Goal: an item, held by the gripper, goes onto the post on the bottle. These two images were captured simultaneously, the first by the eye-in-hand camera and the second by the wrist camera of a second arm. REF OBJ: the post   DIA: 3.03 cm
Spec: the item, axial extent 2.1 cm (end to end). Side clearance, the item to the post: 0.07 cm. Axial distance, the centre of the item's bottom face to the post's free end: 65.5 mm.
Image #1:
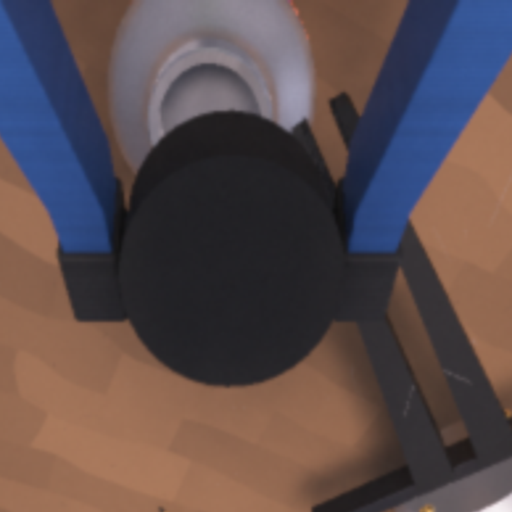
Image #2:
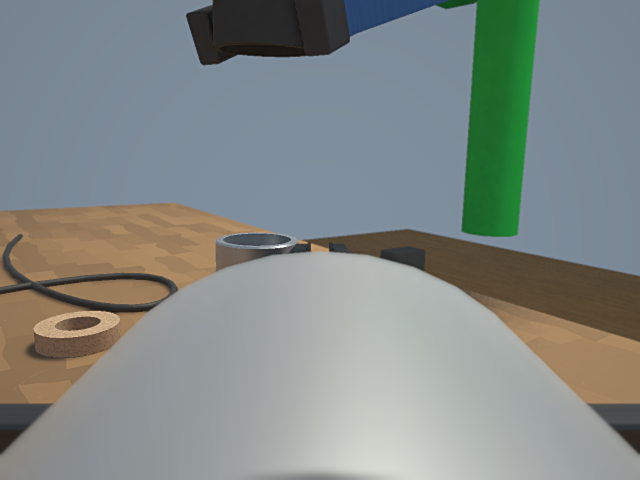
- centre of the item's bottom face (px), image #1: (228,230)
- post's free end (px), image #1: (210,129)
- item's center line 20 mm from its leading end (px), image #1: (231,281)
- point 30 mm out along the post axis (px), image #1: (207,167)
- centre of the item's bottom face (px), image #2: (266,51)
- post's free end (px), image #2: (257,239)
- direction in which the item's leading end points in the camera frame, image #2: [-0.03, 0.97, 0.23]
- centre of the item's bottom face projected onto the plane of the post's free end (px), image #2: (266,240)
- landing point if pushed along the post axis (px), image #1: (228,130)
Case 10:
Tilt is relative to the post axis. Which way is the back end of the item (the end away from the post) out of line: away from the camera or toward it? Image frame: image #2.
Toward it
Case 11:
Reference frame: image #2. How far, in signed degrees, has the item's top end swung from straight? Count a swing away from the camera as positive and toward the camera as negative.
-3°
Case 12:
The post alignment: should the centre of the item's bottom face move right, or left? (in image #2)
left
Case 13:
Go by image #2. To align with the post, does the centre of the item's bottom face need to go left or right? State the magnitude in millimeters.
left, 3.3 mm
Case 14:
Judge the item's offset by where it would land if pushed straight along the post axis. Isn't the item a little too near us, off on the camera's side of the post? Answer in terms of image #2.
Yes
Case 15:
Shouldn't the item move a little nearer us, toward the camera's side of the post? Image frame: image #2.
No
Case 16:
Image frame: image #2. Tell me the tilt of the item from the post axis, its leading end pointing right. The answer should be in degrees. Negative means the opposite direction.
0
